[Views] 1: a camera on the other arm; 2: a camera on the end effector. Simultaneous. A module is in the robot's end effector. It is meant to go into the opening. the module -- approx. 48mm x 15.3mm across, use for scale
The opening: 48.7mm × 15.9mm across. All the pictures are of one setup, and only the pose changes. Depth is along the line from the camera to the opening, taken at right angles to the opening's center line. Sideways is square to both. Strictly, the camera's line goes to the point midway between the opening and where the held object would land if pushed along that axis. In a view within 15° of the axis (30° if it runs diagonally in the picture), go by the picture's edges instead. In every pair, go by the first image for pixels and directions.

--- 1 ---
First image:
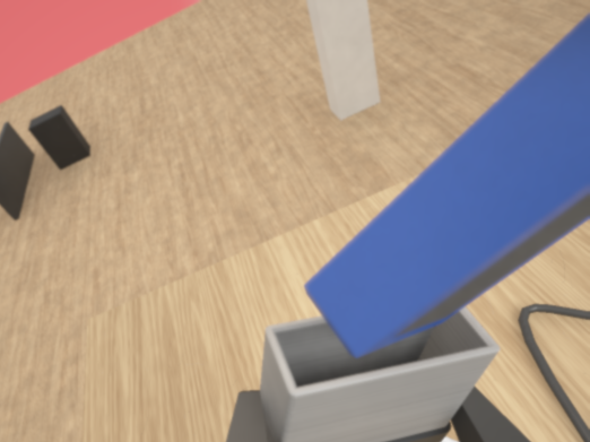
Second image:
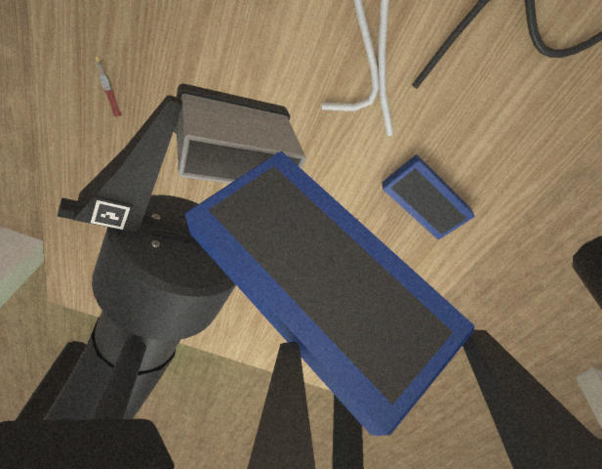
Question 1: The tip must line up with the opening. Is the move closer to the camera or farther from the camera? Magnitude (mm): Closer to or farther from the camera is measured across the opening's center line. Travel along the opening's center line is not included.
5.6 mm farther
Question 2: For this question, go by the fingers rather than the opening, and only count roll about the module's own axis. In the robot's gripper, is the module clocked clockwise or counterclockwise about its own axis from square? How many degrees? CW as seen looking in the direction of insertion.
4 deg clockwise
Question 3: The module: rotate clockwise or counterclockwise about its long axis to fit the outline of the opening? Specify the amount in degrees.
22 deg clockwise
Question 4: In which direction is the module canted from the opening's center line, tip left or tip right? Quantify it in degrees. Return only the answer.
28 deg left
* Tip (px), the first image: (379,310)

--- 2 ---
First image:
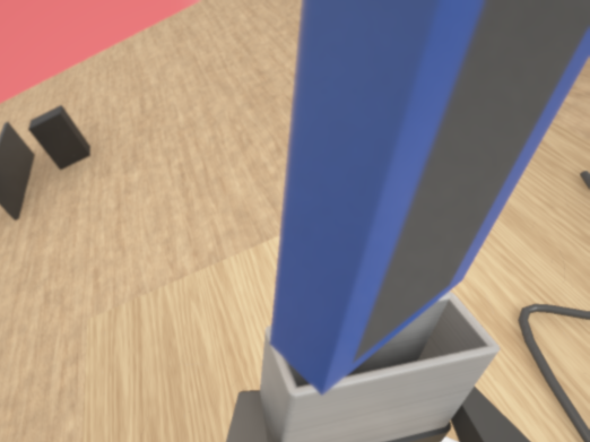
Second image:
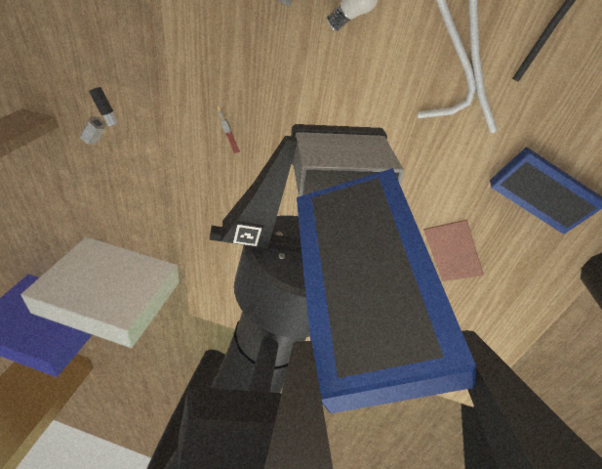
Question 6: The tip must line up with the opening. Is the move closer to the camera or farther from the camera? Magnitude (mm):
2.2 mm farther
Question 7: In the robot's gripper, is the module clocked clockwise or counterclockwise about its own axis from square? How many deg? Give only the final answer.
20 deg counterclockwise
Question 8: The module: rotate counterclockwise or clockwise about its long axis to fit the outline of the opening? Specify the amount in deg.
24 deg clockwise
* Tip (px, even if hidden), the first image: (370,313)

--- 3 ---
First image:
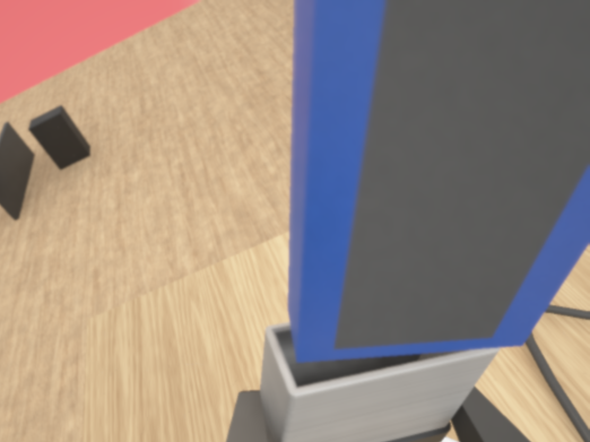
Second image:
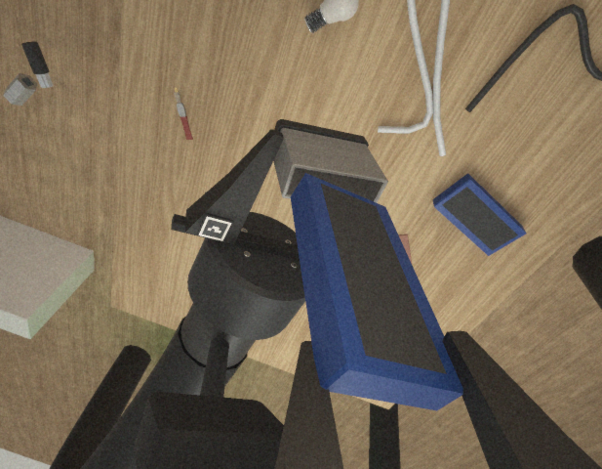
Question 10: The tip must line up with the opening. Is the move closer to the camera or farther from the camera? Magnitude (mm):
1.3 mm farther
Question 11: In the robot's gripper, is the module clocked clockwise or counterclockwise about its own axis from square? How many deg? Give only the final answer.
27 deg clockwise
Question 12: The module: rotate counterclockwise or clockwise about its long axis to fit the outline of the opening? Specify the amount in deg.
12 deg counterclockwise
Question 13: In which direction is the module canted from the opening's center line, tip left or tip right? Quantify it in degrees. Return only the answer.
4 deg right
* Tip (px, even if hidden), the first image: (396,329)

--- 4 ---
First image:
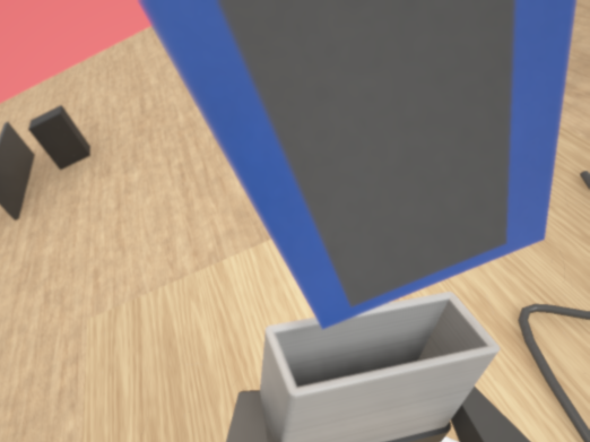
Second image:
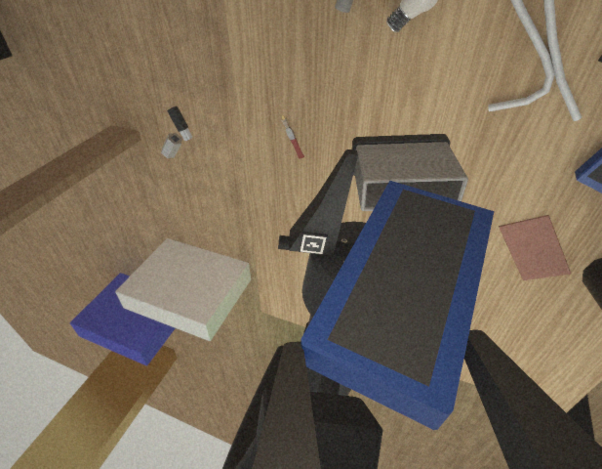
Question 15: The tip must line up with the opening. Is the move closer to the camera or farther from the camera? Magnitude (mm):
8.6 mm closer
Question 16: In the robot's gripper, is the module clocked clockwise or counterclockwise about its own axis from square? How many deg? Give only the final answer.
0 deg
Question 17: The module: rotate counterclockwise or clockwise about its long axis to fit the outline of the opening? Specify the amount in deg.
5 deg counterclockwise
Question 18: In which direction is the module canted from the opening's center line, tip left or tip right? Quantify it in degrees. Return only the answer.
18 deg right
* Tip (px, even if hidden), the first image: (412,265)

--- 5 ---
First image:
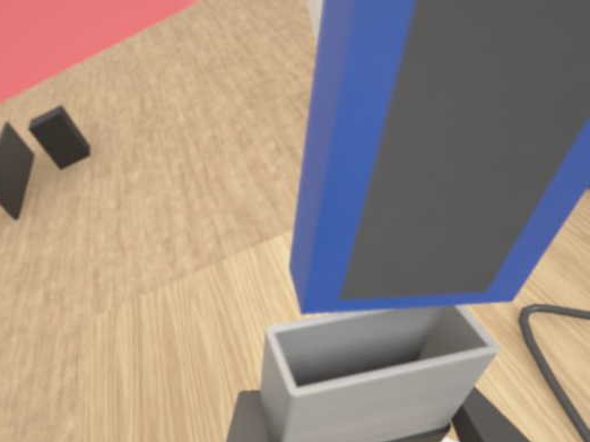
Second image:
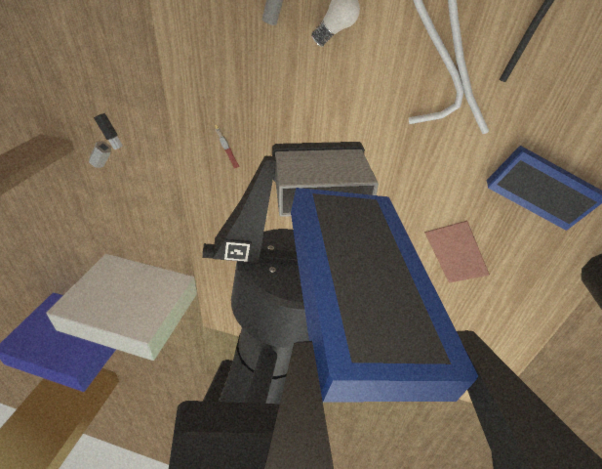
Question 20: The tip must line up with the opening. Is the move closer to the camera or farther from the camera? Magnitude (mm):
6.4 mm closer
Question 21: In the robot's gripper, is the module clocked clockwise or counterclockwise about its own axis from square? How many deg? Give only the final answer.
9 deg clockwise
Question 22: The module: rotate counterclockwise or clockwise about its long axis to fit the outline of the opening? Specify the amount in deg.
9 deg counterclockwise
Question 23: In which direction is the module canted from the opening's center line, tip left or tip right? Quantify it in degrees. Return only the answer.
0 deg
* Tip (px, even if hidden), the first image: (394,287)

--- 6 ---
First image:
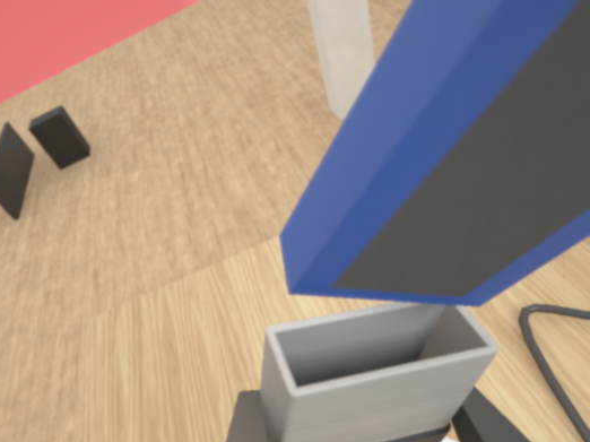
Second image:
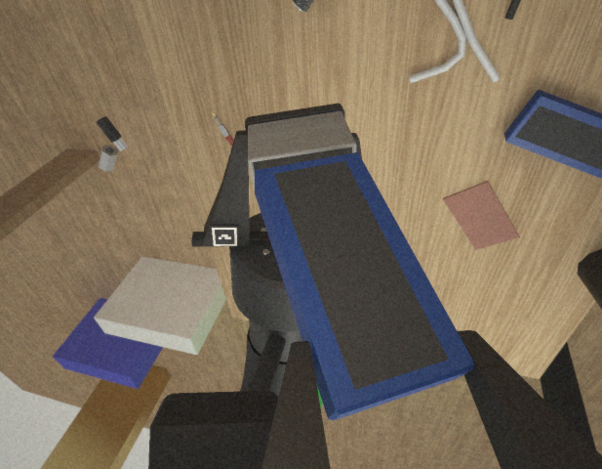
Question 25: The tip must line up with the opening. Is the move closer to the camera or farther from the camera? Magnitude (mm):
5.7 mm closer
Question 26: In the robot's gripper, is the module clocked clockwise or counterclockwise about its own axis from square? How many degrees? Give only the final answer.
2 deg clockwise
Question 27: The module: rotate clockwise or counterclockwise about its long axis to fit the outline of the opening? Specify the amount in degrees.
8 deg counterclockwise
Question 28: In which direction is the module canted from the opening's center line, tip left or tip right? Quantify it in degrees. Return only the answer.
19 deg left
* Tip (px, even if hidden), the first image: (378,274)
